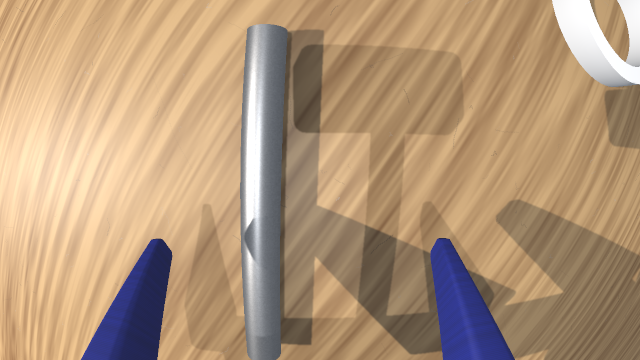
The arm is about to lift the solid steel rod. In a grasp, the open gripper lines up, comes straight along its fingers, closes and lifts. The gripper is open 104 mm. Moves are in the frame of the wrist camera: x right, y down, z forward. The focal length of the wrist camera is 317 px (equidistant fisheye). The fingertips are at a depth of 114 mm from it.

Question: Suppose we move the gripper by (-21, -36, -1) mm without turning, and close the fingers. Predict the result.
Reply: The fingers miss it, and close on air.

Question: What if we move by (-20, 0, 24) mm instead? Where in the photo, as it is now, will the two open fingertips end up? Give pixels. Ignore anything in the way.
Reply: (154, 233) and (372, 236)

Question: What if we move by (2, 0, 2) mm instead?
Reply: (174, 245) and (437, 244)
